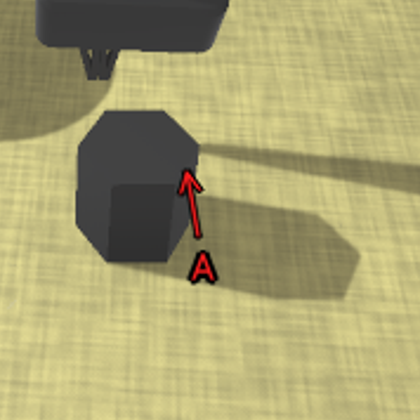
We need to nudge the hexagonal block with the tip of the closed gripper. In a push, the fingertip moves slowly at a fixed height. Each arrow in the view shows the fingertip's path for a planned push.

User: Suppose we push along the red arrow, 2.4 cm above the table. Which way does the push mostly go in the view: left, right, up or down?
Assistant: up

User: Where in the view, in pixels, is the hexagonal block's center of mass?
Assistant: [135, 185]

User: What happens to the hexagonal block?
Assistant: It slides, and turns counterclockwise by about 15° (seen from above).
